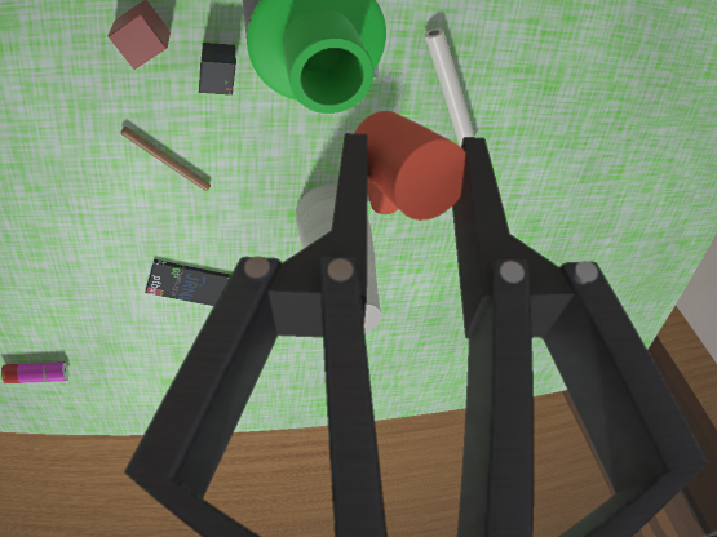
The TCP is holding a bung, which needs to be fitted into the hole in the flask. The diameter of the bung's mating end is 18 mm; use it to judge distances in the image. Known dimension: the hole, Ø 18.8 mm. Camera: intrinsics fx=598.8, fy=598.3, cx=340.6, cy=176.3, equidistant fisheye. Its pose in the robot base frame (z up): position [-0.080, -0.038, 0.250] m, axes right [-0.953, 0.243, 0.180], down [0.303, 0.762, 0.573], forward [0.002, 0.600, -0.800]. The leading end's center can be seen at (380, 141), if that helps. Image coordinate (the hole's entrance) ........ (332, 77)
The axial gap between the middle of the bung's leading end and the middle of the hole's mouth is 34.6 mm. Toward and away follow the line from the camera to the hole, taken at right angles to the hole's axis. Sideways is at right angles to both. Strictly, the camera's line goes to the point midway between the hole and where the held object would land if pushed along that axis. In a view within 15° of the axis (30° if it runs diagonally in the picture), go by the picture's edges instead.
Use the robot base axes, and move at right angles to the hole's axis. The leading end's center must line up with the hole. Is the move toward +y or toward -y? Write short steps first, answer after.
Move to the right ≈ -5.2 mm, along [-0.99, -0.11, 0.00]
Move away from the viewer ≈ -3.7 mm, along [-0.11, 0.99, 0.00]
y: -5.2 × -0.11 + -3.7 × 0.99 = -3.1 mm
Answer: -y

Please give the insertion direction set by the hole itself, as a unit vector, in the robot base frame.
[0.00, 0.00, -1.00]

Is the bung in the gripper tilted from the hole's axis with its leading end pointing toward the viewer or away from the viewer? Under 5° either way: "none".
none

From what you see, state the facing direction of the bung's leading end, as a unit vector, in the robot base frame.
[0.28, 0.08, -0.96]

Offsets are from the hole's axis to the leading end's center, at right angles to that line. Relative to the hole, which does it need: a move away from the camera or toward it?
toward

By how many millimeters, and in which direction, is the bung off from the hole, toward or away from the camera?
3.7 mm away from the camera

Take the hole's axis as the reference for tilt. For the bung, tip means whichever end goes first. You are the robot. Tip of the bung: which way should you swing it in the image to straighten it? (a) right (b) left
a

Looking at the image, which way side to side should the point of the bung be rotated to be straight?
Right

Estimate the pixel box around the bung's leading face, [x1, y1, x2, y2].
[351, 111, 408, 172]

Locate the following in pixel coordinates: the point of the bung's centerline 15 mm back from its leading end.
(411, 165)

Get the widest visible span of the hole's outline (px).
64

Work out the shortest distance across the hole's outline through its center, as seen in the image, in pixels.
56

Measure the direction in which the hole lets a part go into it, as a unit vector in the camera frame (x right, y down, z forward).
[-0.18, -0.57, 0.80]

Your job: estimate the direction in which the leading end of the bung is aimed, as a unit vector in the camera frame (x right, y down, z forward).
[-0.42, -0.40, 0.82]

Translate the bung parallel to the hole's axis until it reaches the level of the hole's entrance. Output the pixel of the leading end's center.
(352, 80)

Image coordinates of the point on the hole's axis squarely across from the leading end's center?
(356, 138)
